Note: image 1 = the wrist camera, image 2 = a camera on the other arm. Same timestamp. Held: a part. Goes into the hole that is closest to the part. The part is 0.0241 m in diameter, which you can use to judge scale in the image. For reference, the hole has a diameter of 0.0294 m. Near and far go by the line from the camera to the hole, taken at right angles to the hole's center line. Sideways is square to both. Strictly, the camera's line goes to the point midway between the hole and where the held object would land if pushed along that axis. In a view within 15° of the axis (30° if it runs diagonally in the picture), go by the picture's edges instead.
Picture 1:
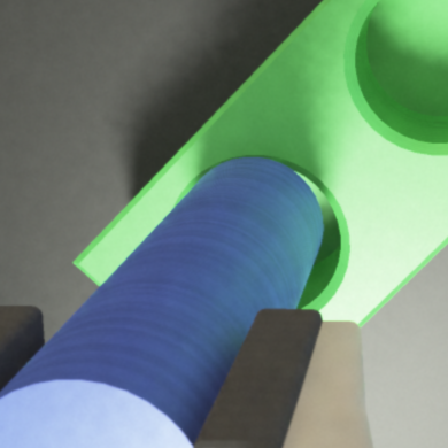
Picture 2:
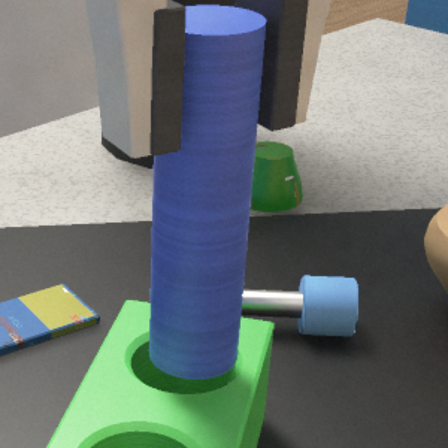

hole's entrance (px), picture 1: (258, 244)
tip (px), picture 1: (253, 224)
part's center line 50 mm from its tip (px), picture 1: (184, 334)
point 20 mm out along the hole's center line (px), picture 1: (237, 281)
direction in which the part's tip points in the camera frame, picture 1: [0.01, -0.21, 0.98]
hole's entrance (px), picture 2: (183, 358)
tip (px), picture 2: (193, 352)
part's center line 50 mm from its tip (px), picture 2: (202, 185)
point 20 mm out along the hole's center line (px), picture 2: (186, 297)
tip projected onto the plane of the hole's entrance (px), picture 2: (192, 368)
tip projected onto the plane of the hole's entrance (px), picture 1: (258, 216)
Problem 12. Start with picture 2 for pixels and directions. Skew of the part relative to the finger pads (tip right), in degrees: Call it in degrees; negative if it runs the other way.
0
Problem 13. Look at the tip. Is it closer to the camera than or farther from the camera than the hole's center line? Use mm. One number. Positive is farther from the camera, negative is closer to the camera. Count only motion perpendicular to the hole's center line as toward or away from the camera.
-4.5
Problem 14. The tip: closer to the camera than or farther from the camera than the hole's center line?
closer
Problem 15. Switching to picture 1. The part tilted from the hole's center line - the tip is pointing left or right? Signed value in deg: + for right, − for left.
0
